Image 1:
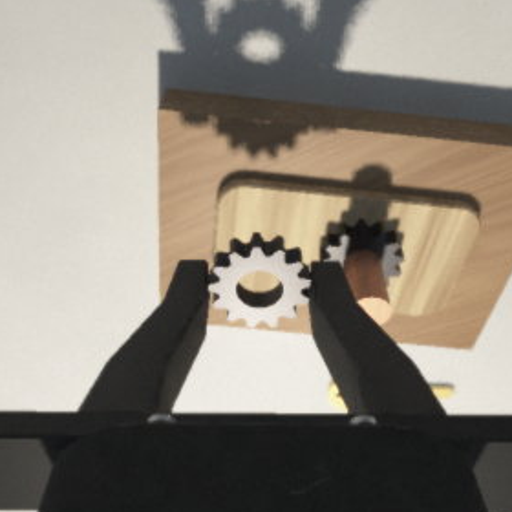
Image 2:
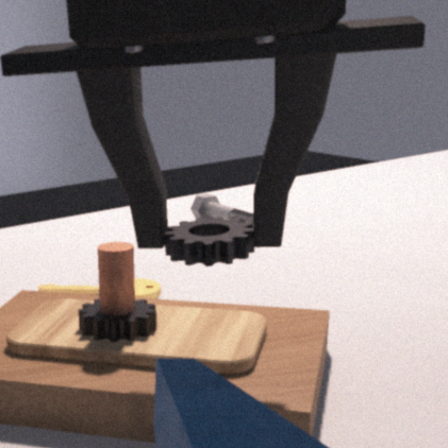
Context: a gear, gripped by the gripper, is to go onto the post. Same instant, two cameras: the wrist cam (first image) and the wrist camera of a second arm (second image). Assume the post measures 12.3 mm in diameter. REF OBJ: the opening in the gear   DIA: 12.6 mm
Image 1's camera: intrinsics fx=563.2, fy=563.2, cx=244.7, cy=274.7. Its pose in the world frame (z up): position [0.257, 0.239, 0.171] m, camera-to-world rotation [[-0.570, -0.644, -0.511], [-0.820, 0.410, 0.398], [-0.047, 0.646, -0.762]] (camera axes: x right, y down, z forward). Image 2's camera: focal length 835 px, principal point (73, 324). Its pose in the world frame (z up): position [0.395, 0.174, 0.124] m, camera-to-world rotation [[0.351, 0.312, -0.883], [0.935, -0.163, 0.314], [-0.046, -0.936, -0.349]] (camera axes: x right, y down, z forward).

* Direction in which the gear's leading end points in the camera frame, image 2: [0.09, 0.91, 0.39]
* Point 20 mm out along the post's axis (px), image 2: (113, 187)
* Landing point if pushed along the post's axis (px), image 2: (209, 263)
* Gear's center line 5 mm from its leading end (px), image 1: (259, 285)
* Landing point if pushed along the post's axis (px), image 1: (259, 265)
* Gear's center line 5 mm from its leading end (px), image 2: (209, 236)
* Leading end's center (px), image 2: (209, 251)
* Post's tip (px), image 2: (115, 246)
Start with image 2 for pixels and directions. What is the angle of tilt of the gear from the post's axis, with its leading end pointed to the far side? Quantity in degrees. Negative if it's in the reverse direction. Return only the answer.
3
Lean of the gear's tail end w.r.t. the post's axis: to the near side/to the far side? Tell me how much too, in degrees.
3 degrees to the near side
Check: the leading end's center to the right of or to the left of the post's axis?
Right
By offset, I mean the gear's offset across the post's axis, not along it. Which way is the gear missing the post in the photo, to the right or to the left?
It's missing it to the right.
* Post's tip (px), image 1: (370, 312)
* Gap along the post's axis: 3.6 mm
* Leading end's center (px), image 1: (259, 274)
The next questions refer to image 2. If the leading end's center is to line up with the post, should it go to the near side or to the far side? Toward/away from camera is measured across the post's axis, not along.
Far side
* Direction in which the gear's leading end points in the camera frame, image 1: [0.01, -0.60, 0.80]
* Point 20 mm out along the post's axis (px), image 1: (379, 364)
